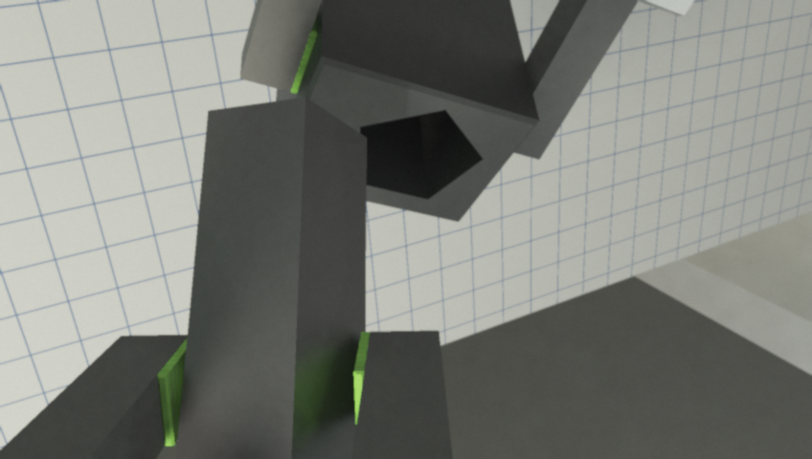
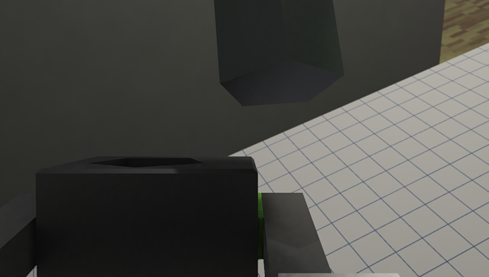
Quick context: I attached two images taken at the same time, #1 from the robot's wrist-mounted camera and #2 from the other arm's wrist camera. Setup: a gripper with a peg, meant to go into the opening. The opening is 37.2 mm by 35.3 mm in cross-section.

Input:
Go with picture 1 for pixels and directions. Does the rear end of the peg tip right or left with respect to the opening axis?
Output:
left
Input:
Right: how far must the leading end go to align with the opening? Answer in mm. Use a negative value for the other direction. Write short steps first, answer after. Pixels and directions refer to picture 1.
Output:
Leading end at [284, 135], opening at [414, 157]
Gap along the axis ≈ 23.1 mm
Pushed straight in, it lands at [289, 66]
Its miss has a component of 123.1 px left
Scale that way ≈ 3.86 px/mm
Offset = 123.1 / 3.86 = 31.9 mm
Answer: +31.9
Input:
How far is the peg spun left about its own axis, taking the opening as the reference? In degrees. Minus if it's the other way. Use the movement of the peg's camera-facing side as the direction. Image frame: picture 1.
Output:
+2
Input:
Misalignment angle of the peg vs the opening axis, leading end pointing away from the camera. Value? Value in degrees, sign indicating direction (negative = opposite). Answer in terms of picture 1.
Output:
-17
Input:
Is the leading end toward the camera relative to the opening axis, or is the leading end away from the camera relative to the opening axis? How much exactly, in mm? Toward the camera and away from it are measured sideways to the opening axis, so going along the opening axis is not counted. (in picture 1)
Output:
toward, 33.0 mm
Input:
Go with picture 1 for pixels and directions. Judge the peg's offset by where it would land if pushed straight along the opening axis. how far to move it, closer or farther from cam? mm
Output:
farther, 33.0 mm
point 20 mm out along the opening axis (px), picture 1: [419, 213]
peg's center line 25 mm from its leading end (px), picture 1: [279, 243]
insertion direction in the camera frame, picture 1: [-0.06, -0.80, 0.60]
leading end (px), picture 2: [280, 86]
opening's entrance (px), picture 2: [149, 161]
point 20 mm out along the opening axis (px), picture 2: [149, 101]
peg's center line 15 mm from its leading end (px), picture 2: [275, 39]
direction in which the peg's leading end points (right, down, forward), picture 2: [0.08, 0.96, -0.27]
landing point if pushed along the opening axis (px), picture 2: [280, 167]
